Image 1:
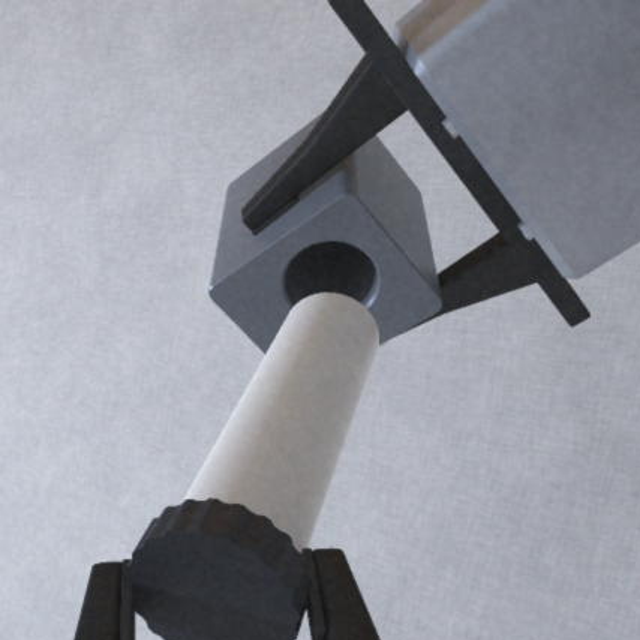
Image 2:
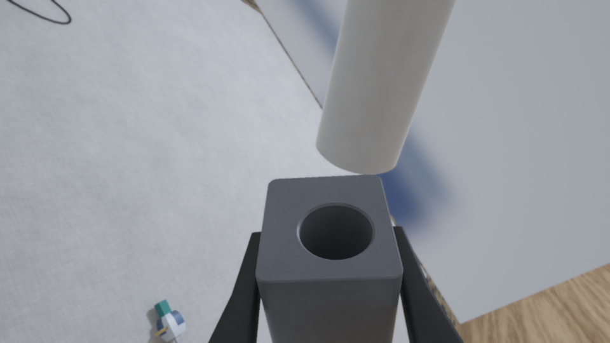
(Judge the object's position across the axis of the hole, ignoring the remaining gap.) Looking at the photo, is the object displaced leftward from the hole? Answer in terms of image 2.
No

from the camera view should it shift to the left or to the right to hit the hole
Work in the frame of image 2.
to the left

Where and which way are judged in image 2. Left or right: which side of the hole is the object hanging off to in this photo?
right

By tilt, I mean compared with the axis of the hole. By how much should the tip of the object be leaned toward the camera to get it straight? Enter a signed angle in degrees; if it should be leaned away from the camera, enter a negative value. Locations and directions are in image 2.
-5.8°

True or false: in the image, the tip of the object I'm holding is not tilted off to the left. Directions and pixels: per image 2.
False

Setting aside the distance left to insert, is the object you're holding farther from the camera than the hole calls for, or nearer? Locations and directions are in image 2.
Nearer

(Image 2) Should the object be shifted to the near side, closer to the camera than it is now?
No

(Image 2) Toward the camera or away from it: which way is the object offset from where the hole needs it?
Toward
